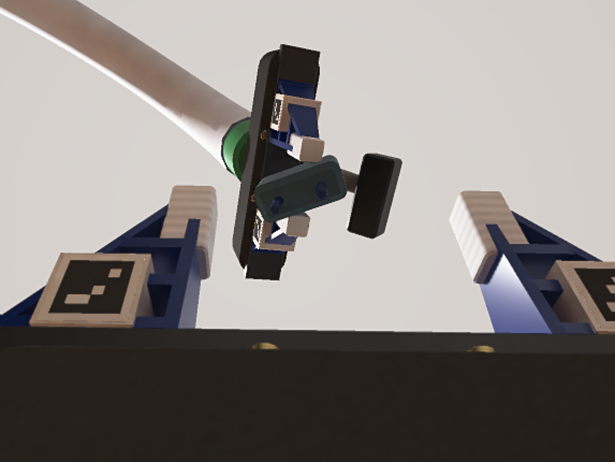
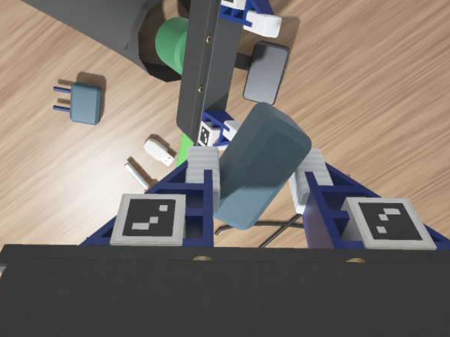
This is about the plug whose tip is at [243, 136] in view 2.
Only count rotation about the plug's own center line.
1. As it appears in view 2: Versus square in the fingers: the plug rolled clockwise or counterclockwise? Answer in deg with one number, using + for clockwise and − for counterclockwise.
30
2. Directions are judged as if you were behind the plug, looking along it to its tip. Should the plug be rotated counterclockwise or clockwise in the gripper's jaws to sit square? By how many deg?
30° counterclockwise
